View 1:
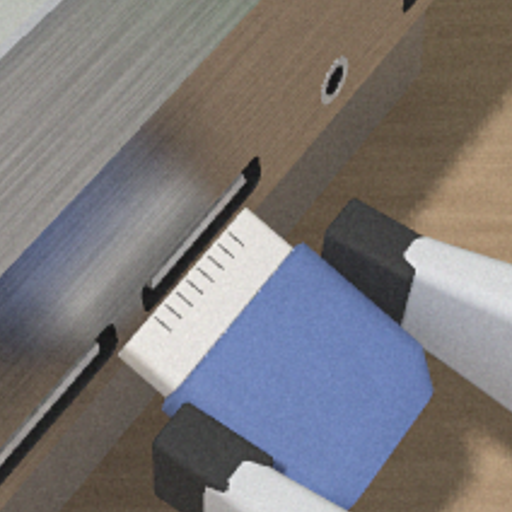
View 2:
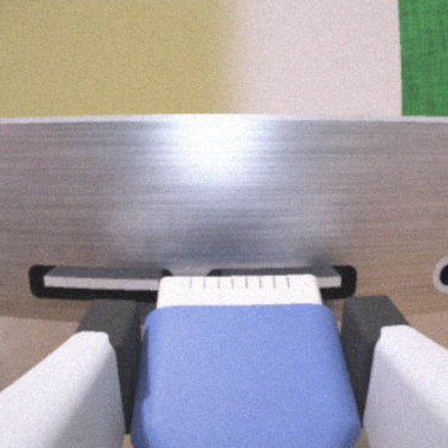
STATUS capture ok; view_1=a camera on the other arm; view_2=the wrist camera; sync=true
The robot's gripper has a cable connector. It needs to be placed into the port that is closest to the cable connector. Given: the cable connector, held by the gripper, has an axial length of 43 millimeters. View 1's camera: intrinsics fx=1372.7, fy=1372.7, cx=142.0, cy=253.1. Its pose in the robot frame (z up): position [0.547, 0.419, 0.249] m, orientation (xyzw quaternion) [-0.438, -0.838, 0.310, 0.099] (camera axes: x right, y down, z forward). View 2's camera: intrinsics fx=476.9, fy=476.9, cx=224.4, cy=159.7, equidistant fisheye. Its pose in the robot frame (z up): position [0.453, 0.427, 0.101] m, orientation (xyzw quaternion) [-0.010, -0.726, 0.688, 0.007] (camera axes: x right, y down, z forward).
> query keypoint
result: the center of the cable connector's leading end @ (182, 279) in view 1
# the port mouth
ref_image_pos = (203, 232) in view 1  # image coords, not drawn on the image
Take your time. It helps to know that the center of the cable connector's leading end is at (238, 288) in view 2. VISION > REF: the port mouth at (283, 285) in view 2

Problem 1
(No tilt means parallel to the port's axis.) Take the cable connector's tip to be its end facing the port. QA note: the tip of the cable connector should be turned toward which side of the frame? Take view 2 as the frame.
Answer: Left
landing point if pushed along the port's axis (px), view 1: (167, 271)
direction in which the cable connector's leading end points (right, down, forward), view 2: [-0.02, -0.50, 0.87]
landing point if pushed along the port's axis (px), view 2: (238, 284)
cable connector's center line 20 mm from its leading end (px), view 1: (275, 360)
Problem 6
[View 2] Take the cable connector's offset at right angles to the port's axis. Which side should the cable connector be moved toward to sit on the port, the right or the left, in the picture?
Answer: right
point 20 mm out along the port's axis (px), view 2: (298, 318)
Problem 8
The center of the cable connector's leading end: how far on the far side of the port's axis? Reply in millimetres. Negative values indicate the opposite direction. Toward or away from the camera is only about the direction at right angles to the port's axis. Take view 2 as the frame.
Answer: -3.4
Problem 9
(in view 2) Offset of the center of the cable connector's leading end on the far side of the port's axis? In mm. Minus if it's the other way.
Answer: -3.4
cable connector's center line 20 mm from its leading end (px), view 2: (242, 363)
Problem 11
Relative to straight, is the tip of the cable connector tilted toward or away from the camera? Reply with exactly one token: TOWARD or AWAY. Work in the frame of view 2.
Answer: TOWARD
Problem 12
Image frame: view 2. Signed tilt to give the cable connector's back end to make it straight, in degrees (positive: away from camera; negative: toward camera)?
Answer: -26°
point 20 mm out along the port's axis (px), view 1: (304, 284)
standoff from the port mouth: 3.0 mm
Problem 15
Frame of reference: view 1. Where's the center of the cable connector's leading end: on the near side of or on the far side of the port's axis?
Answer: near side
